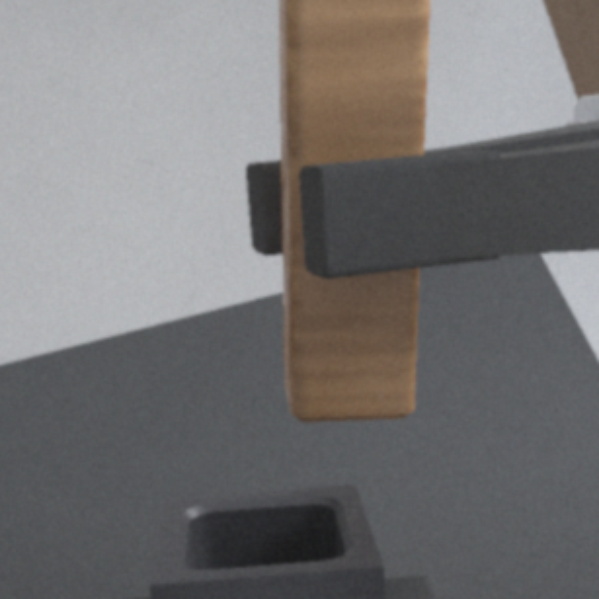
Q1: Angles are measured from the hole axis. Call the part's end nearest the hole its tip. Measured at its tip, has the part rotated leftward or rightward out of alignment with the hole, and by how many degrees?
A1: Leftward, 3°
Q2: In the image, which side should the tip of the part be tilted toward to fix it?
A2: Right
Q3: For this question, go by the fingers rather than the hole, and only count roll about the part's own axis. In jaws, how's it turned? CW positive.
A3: +12°
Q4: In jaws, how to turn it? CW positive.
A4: -12°
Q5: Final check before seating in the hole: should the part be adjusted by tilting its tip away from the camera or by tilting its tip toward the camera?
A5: It should be adjusted by tilting its tip 3° toward the camera.
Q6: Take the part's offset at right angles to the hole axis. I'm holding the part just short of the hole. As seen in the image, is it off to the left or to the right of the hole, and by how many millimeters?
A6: To the right, 13 mm
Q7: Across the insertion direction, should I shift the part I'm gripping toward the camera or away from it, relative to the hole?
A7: I should shift it toward the camera.
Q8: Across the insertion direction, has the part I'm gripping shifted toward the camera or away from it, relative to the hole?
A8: It has shifted away from the camera.
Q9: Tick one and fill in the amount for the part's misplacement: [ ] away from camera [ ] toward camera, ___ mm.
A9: Away from camera, 24 mm
